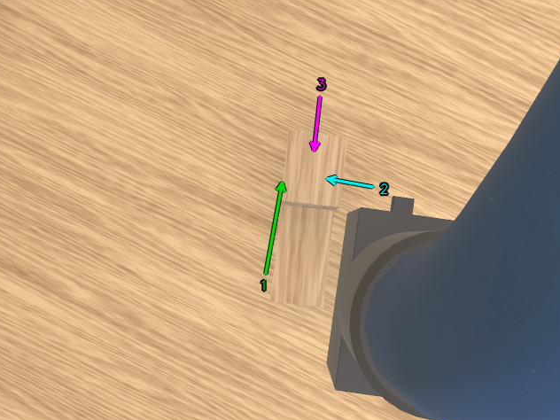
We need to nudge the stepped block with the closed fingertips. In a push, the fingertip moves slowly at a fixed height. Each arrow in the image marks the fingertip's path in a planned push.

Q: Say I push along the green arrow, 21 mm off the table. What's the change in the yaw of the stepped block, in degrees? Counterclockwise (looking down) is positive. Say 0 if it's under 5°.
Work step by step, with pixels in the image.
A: The push goes from (265, 273) to (282, 183).
In the image, it goes mostly up.
The center of mass is at (309, 194).
The push's line passes left of the center of mass.
Pushing up, left of the center of mass, turns it clockwise.
Answer: -31
